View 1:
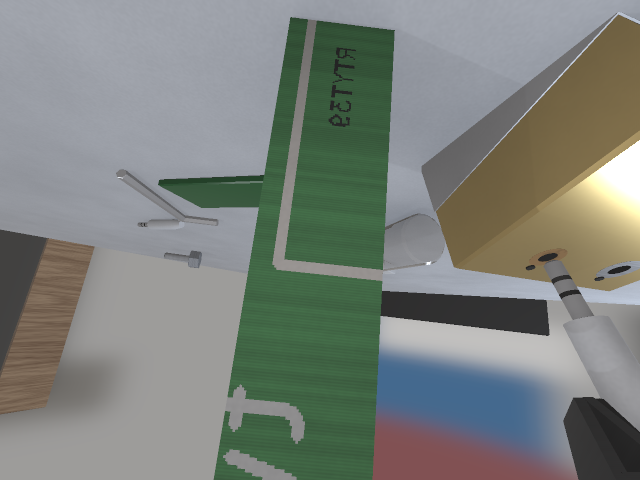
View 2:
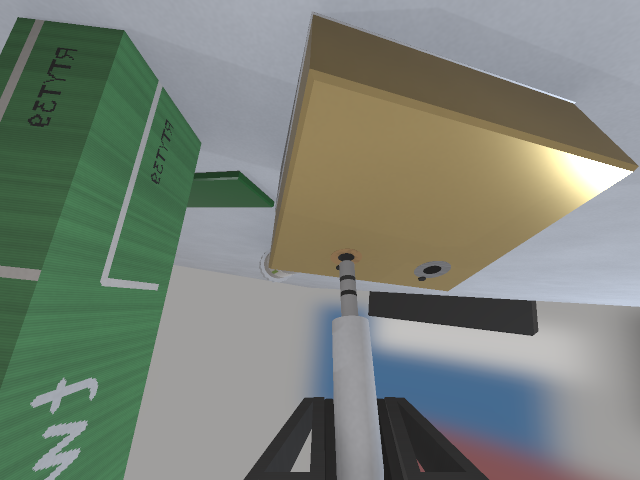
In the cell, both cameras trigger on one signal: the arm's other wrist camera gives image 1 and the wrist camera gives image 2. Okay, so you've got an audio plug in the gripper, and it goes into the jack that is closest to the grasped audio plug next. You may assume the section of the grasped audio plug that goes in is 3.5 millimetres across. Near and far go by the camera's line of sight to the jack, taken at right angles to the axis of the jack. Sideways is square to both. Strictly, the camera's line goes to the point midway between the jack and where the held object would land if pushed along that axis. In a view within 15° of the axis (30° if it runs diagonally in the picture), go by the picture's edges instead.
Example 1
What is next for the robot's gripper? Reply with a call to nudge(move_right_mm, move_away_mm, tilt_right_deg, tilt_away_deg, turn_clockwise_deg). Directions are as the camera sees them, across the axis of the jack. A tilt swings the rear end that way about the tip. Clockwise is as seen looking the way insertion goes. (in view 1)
nudge(-0.1, 0.1, 0, 0, 0)
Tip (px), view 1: (551, 262)
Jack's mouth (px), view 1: (547, 257)
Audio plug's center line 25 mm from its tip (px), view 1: (620, 382)
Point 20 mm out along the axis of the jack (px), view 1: (597, 345)
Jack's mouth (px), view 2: (346, 257)
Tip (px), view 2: (346, 262)
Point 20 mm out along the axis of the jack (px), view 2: (351, 345)
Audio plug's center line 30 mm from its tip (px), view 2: (356, 415)
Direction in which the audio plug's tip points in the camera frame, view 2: [0.00, -0.82, 0.58]
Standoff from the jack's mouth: 1.5 mm
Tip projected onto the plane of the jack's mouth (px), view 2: (346, 256)
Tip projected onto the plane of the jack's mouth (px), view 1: (548, 256)

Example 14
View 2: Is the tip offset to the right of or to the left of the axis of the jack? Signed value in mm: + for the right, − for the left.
0.0
